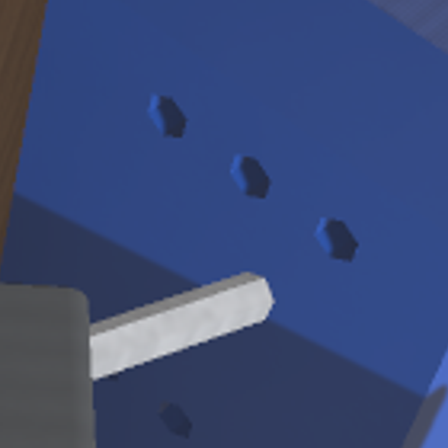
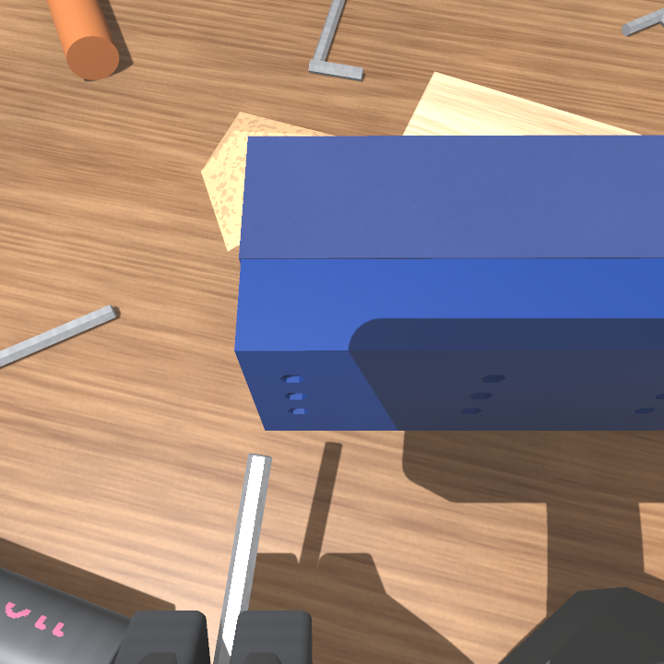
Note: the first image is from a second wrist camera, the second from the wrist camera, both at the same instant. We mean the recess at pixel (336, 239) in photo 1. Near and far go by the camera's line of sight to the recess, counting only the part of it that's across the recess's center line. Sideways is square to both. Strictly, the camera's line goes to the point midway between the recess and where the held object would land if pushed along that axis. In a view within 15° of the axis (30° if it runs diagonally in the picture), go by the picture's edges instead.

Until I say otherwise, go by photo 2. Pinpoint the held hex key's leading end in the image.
(260, 454)

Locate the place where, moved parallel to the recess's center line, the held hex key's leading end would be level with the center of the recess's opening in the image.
(264, 376)

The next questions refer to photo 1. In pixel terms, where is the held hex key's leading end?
(258, 295)

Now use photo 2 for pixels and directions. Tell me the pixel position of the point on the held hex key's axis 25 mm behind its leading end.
(228, 646)

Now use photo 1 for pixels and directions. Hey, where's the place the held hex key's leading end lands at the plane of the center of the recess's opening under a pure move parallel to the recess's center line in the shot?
(361, 209)

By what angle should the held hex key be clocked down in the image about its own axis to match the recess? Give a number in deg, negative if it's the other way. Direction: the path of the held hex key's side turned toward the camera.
0

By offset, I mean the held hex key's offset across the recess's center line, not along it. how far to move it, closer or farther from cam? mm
farther, 4.1 mm

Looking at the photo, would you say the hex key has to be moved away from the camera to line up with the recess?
Yes

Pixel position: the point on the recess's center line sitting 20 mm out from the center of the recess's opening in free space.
(156, 391)

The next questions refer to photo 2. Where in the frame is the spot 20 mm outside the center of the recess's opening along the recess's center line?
(288, 519)

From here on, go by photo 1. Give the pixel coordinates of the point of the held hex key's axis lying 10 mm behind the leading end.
(142, 334)

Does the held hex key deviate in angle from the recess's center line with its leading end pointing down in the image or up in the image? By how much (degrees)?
down, 17°

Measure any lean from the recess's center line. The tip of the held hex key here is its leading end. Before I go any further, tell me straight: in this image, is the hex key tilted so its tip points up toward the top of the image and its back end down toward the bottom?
No

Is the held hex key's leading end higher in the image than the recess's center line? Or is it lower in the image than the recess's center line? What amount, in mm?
higher, 0.5 mm

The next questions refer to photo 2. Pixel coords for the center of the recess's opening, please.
(292, 379)

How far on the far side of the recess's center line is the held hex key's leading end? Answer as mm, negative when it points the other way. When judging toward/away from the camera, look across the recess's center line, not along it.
-0.5

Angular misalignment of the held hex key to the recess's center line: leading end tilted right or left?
right

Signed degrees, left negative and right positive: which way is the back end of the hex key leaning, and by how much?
-7°
